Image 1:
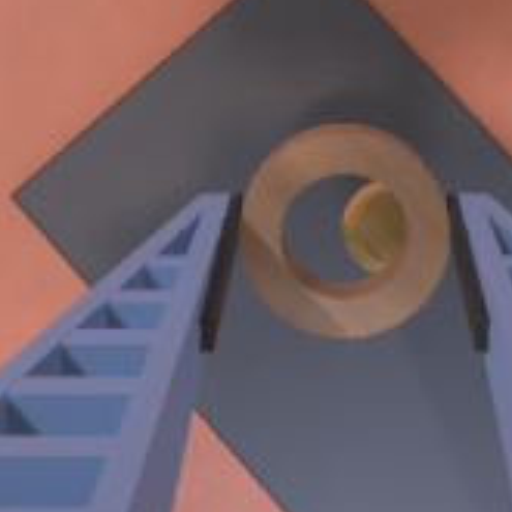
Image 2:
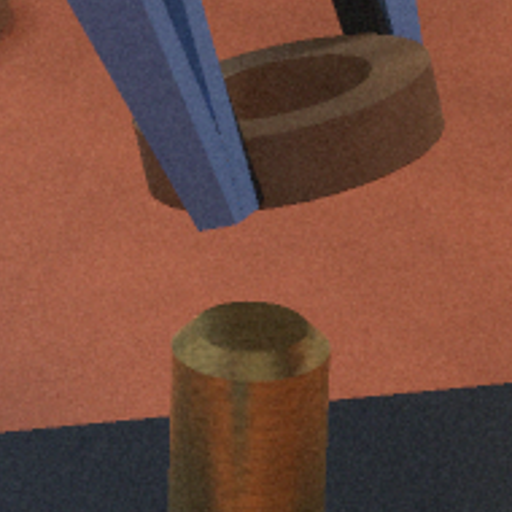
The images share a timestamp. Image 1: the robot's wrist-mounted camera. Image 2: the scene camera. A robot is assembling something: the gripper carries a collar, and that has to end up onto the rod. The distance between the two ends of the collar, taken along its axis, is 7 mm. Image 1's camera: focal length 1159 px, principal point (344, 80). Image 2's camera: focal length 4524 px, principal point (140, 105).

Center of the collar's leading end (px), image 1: (343, 222)
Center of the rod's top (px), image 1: (391, 227)
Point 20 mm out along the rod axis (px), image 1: (397, 227)
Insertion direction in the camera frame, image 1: [0.00, 0.12, 0.99]
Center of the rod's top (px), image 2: (251, 326)
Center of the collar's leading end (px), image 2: (296, 157)
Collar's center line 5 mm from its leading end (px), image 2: (285, 107)
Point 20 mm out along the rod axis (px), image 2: (256, 129)
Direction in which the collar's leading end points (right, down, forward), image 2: [0.22, 0.93, 0.28]
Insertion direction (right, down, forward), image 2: [-0.01, 0.92, 0.40]
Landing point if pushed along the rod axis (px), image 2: (292, 298)
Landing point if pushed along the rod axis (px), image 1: (343, 223)

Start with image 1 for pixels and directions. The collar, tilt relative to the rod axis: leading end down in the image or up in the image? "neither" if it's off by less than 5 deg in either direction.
Up

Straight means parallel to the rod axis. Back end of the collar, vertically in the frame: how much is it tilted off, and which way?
15.2°, down

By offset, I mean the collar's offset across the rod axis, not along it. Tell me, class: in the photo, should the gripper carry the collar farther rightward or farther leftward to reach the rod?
It should carry it farther rightward.

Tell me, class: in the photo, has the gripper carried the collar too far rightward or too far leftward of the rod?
It has carried it too far leftward.

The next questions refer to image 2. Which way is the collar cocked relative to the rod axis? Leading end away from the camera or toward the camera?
Toward

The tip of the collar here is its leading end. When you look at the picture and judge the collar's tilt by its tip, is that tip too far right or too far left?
The tip is too far right.

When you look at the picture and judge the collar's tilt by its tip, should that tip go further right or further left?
The tip should go further left.
